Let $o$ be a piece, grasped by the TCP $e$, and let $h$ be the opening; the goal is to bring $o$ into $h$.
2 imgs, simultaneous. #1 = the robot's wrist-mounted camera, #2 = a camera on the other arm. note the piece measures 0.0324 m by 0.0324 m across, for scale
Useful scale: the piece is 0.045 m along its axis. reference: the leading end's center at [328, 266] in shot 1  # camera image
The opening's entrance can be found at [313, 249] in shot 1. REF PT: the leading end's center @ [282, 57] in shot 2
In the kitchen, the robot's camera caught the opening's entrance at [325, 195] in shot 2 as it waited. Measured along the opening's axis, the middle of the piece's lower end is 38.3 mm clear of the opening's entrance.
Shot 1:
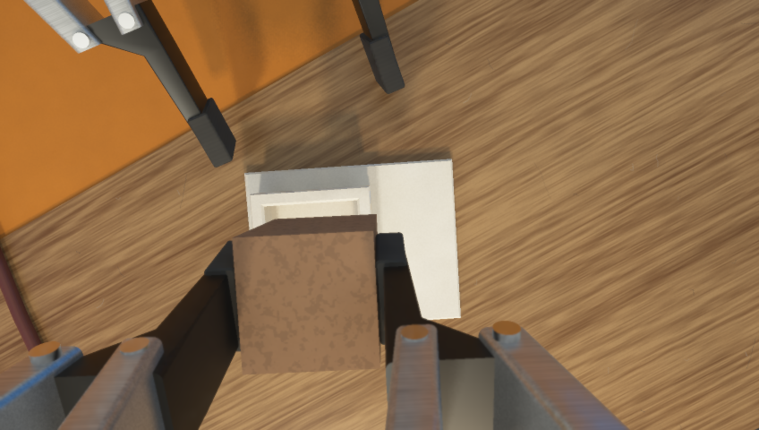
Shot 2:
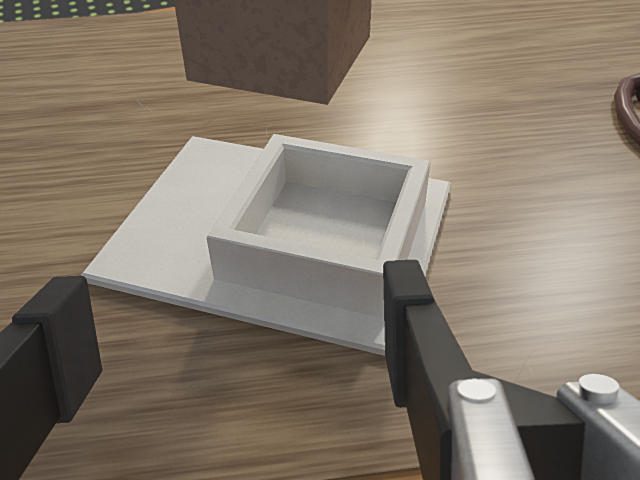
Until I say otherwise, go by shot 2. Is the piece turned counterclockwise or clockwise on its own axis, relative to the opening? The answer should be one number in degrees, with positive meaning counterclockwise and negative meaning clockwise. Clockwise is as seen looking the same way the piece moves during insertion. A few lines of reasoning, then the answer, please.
Across its leading end, its midline runs from [218, 47] to [350, 68]
Matched to the opening, that would run from [217, 47] to [350, 67]
So it's rolled about 1° clockwise
Answer: -1
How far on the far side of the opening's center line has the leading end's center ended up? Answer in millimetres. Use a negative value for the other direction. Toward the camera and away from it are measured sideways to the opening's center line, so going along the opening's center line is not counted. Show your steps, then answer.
Leading end at [282, 57], opening at [325, 195]
Gap along the axis ≈ 38.3 mm
Pushed straight in, it lands at [290, 188]
Its miss has a component of 8.6 px away from the camera
Scale that way ≈ 2.36 px/mm
Offset = 8.6 / 2.36 = 3.6 mm
Answer: 3.6
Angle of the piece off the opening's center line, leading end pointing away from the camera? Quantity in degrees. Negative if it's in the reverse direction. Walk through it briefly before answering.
If it were straight, the piece would be seen about 62° from end-on
It's seen about 62° from end-on
Its rear end leans 62 - 62 = 0°
Answer: 0
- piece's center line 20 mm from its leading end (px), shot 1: [320, 280]
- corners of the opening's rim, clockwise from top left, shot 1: [263, 206], [356, 200], [363, 292], [271, 298]
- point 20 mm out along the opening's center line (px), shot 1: [306, 258]
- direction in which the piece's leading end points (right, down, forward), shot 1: [0.01, -0.09, 1.00]
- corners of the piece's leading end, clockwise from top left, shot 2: [245, 18], [369, 36], [327, 105], [186, 80]
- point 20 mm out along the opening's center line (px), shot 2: [324, 132]
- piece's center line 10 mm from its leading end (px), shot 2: [280, 15]
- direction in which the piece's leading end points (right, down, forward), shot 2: [0.01, 0.73, 0.68]
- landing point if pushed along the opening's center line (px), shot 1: [338, 248]
